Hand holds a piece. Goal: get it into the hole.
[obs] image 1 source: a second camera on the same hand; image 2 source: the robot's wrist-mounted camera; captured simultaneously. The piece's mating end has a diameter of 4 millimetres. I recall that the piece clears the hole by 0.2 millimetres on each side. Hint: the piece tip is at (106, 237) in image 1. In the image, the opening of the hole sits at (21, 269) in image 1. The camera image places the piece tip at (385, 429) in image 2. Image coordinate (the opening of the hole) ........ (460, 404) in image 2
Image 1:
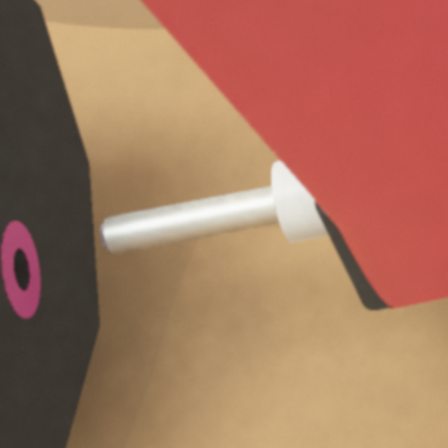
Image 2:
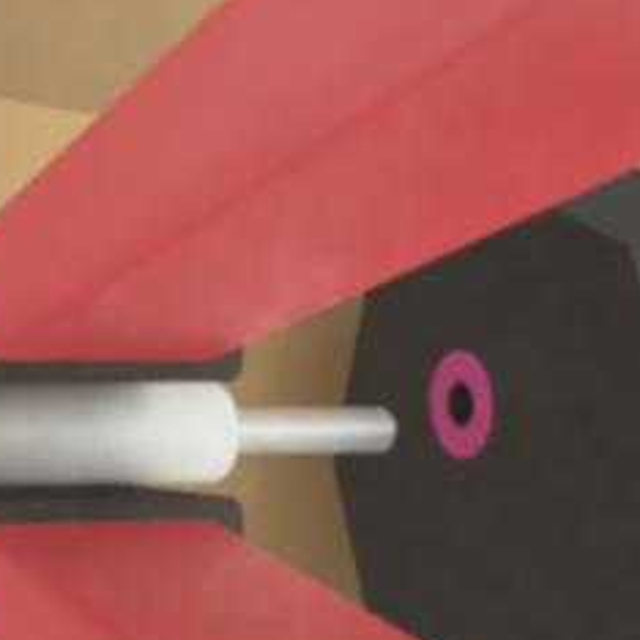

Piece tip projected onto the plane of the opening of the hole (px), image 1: (20, 248)
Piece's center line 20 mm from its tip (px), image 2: (189, 431)
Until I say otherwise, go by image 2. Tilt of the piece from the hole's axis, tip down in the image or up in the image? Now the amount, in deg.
1 degree down
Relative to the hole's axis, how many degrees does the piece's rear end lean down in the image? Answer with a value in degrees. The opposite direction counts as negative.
-1
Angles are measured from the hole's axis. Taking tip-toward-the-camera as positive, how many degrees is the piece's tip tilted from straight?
-8 degrees
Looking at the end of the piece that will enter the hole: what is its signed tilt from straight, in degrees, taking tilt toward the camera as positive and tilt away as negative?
-8°
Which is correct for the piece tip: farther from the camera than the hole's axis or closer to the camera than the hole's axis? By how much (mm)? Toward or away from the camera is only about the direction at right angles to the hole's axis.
0.6 mm closer
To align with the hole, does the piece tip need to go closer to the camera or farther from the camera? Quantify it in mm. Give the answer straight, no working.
0.6 mm farther
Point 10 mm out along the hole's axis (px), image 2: (358, 407)
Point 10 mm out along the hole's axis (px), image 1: (130, 254)
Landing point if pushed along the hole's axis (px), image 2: (465, 427)
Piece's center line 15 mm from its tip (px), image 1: (255, 208)
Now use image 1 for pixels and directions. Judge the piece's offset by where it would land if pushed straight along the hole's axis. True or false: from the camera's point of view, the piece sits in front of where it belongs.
False
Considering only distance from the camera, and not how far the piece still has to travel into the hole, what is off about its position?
It is too far from the camera
